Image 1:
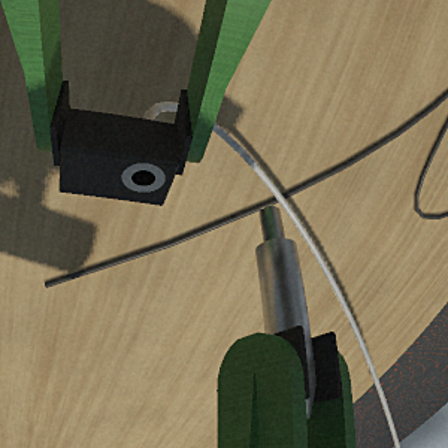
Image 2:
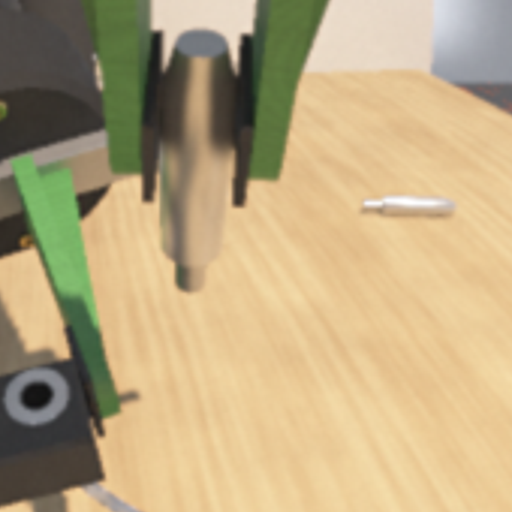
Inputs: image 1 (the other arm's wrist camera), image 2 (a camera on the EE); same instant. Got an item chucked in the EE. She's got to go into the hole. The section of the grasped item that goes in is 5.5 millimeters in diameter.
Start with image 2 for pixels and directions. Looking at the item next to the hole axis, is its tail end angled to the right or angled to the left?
right
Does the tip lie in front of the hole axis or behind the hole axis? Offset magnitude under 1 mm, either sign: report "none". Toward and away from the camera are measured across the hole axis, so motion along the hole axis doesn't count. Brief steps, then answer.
Image 2: tip at (190, 283), hole at (36, 395)
Image 1: tip at (268, 209), hole at (143, 178)
Let g be the gap along the axis, d the offset away from image 2's camera, and s the offset to the right in image 2
s ≈ 30.0 mm
In image 2 it looks 9.2 mm out along the axis: 0.56 g + 0.81 d - 0.16 s = 9.2
In image 1 it looks 6.2 mm out along the axis: 0.75 g - 0.64 d + 0.17 s = 6.2
Solving: g = 10.2 mm, d = 10.2 mm
=> behind
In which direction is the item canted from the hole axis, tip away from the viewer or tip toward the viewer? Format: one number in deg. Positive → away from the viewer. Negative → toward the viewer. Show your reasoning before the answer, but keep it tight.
Tip at (190, 283)
50 mm back along its center line: (201, 45)
If it were straight, that would be at (180, 36)
The difference has a component of 11.9 px toward the viewer
At about 4.28 px/mm, that's 11.9 / 4.28 = 2.8 mm
Its tail end leans asin(2.8 / 50) = 3° that way, so its tip points away from the viewer
=> 3
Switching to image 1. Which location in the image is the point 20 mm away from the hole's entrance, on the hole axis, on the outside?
(141, 242)
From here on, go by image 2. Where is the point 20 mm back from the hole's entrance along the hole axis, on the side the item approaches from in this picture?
(12, 327)
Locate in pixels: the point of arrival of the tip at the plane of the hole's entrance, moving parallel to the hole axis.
(191, 318)
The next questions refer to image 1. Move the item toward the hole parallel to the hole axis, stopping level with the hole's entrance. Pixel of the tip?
(262, 178)
